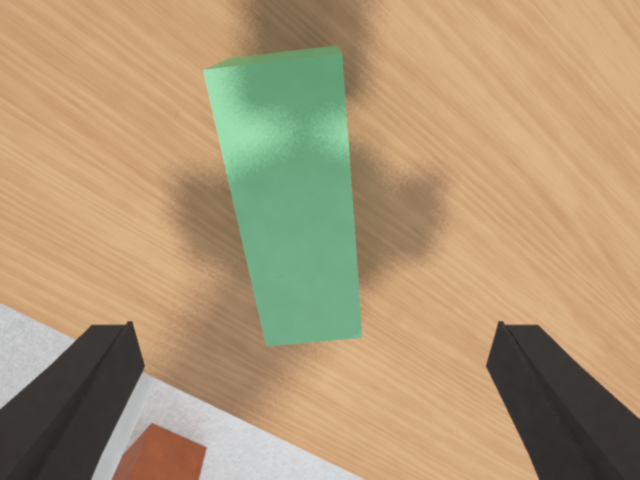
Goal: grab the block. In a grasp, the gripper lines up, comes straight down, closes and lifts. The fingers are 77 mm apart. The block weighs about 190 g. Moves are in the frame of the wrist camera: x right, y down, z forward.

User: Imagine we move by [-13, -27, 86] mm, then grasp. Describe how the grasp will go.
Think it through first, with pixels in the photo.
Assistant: Open fingertips: [198, 230] and [376, 230]
Their height above the table: 22 mm
Way in: clear.
The fingers overlap it by 19 mm from their tips.
Width at the pads: 43 mm
Once gripped, the pads press on it head-on.
Weight: about 190 g
Center of mass: [299, 205], 11 mm horizontally from the middle of where it's gripped
The pads can hold that.
Answer: It's held firmly, and lifts cleanly.

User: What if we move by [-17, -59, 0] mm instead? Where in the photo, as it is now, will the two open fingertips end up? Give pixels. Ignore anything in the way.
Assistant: [62, 75] and [415, 77]

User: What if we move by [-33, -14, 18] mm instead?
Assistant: [46, 272] and [339, 272]

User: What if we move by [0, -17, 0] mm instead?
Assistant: [139, 267] and [491, 267]

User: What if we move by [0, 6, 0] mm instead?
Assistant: [138, 372] and [492, 372]

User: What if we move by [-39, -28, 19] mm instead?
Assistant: [27, 221] and [316, 221]

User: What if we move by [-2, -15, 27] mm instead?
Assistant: [176, 267] and [444, 268]
